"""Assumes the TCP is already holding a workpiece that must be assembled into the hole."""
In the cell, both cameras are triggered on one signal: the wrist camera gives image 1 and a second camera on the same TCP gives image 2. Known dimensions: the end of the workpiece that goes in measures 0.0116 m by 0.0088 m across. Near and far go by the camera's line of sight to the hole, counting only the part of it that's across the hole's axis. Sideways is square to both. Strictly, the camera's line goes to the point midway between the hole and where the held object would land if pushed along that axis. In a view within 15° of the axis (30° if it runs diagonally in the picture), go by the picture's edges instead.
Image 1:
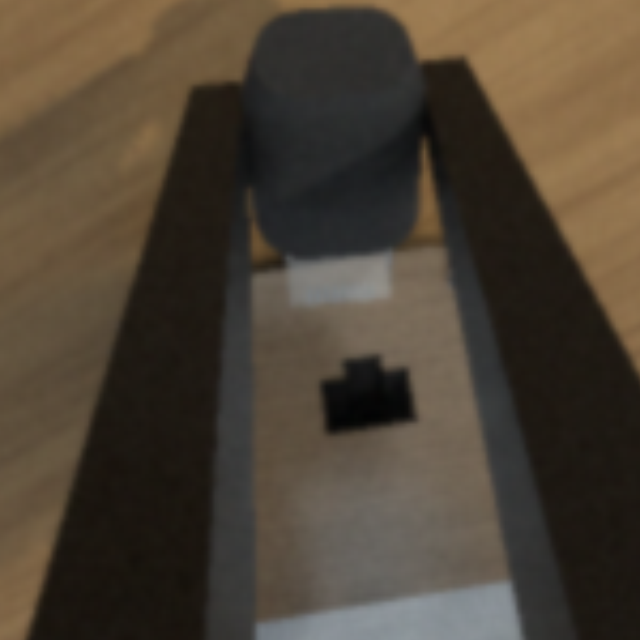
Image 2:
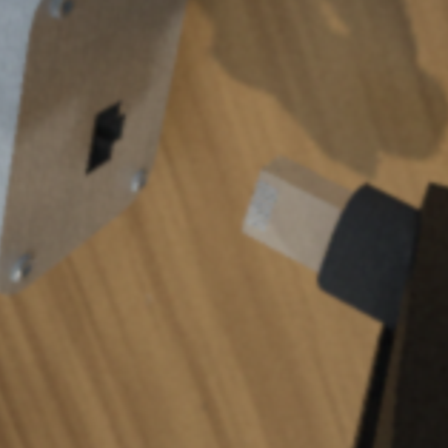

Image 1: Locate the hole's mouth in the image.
[367, 400]

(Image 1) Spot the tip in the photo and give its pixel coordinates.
[337, 274]

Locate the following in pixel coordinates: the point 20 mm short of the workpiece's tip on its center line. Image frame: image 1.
[335, 180]

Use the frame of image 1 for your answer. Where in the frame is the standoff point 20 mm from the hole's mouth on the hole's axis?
[359, 316]

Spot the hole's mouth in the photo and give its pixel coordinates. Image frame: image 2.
[103, 137]

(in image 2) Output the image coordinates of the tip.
[260, 192]

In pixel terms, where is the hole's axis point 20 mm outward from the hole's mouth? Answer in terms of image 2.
[207, 181]

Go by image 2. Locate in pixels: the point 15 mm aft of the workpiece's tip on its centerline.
[341, 234]

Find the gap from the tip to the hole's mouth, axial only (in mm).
29.4

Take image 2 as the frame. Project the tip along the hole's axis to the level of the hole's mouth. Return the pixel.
[105, 127]

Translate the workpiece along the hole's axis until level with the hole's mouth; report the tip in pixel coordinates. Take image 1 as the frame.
[352, 403]

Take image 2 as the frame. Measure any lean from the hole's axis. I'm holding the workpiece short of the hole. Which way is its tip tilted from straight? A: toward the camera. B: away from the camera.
B

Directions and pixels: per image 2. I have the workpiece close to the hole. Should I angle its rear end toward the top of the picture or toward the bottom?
Top

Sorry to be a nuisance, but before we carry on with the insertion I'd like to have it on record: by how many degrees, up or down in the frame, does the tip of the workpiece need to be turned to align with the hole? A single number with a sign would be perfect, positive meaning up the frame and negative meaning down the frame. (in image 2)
-5°

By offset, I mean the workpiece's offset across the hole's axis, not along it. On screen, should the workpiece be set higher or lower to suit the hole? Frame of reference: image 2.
lower

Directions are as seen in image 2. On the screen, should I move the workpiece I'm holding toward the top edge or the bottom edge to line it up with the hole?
bottom

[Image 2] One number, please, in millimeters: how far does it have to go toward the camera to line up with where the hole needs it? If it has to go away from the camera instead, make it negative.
-1.2 mm

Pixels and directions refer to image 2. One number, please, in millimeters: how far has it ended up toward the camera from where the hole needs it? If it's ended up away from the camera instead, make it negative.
+1.2 mm

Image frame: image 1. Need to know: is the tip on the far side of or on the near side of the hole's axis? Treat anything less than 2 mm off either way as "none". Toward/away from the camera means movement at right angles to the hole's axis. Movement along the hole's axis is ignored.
none
